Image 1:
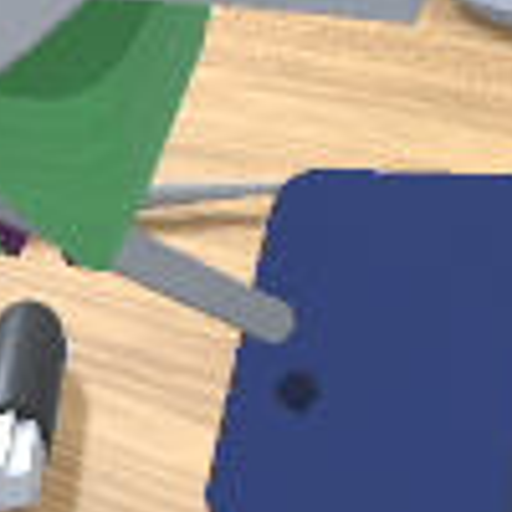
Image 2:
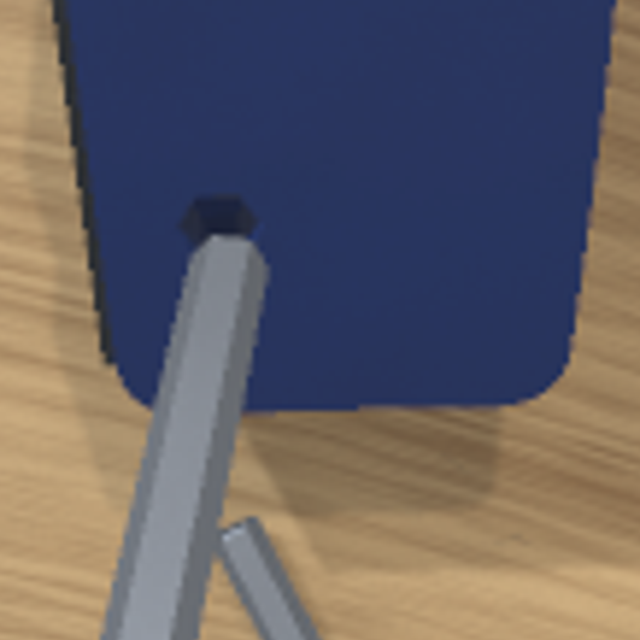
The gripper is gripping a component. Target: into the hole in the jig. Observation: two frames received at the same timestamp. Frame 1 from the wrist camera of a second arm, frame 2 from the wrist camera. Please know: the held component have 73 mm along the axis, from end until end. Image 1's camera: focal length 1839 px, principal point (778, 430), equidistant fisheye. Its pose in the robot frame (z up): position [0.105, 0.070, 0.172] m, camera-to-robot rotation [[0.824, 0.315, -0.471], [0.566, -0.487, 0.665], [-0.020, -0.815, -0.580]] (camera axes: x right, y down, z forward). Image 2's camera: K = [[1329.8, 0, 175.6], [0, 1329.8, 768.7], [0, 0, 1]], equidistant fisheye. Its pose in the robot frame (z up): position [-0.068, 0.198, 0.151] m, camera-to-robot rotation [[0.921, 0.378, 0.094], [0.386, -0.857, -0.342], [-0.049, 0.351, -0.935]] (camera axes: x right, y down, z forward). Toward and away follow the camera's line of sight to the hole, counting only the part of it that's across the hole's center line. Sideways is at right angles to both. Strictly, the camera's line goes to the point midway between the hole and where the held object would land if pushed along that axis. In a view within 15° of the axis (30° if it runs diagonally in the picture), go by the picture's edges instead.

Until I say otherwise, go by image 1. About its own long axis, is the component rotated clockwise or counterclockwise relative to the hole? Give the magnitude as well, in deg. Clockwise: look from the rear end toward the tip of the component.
Clockwise, 7°
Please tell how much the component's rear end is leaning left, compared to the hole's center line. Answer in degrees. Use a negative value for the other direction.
14
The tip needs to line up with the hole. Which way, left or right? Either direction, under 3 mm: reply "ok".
Left
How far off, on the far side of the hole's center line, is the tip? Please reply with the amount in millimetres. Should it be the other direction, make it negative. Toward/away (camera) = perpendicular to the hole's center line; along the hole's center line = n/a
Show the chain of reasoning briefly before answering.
Image 1: tip at (277, 324), hole at (296, 392)
Image 2: tip at (230, 259), hole at (219, 227)
Let g be the gap along the axis, d the offset away from image 1's camera, and s the offset to the right in image 1
s ≈ 4.2 mm
In image 1 it looks 8.6 mm out along the axis: 0.5 g + 0.86 d - 0.01 s = 8.6
In image 2 it looks 2.5 mm out along the axis: 0.51 g - 0.55 d - 0.66 s = 2.5
Solving: g = 13.0 mm, d = 2.5 mm
Final answer: 2.5
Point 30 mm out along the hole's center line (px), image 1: (218, 303)
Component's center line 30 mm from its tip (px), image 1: (151, 263)
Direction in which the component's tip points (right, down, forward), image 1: [0.29, 0.20, 0.94]
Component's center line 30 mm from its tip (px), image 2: (163, 570)
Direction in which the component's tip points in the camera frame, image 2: [0.17, -0.89, 0.41]
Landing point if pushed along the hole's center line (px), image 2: (226, 181)
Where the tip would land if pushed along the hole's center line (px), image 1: (308, 361)
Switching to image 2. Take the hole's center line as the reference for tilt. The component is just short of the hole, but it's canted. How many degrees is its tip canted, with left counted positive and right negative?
-10°
